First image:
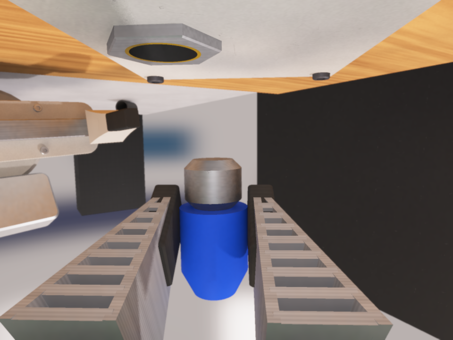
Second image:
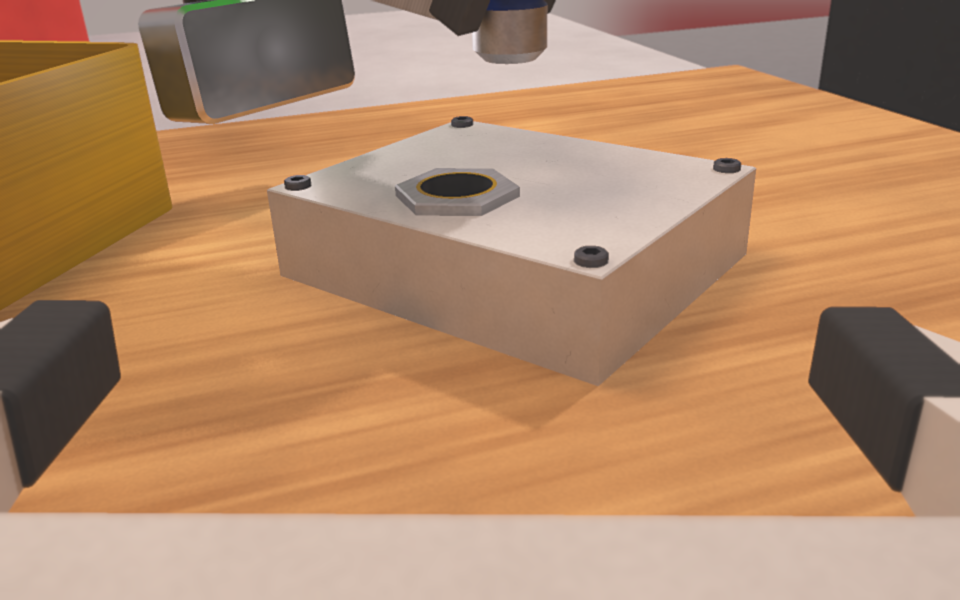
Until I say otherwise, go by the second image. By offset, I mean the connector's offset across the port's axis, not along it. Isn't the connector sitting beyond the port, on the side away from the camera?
Yes
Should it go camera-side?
Yes.
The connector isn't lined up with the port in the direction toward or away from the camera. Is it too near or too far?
Too far
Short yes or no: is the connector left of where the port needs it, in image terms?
No
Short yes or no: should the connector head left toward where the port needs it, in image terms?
Yes
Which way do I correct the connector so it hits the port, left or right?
left
